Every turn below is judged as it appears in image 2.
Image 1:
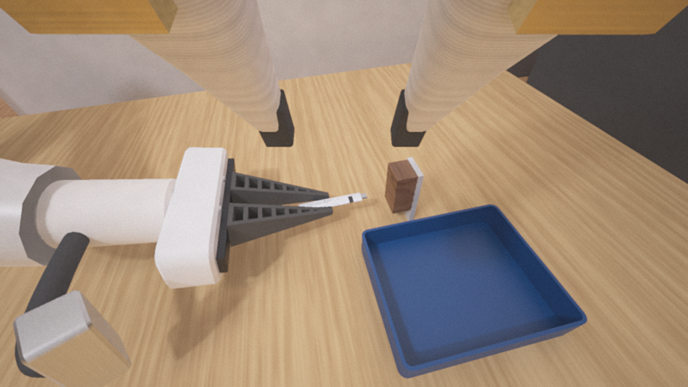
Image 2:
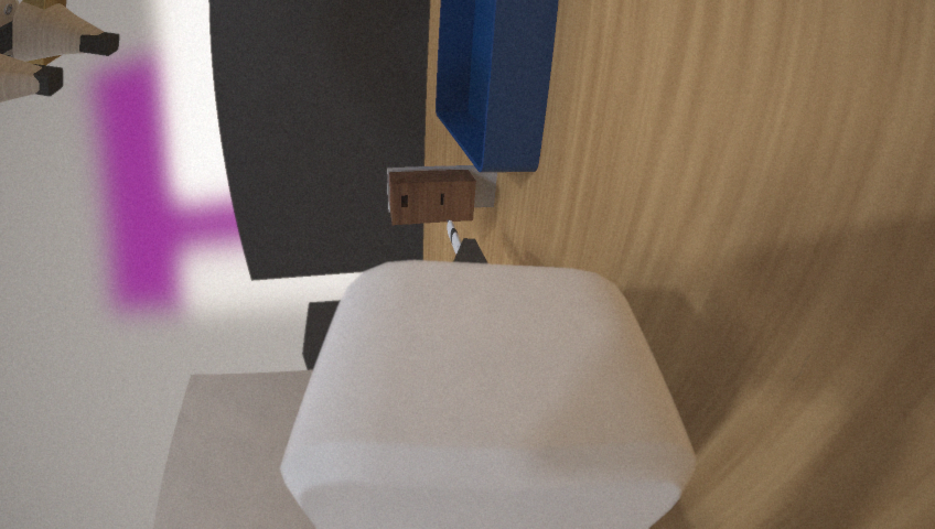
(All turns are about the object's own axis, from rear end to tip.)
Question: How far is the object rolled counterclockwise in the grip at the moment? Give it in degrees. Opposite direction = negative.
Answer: 11
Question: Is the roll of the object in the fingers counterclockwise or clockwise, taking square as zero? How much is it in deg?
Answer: 11° counterclockwise
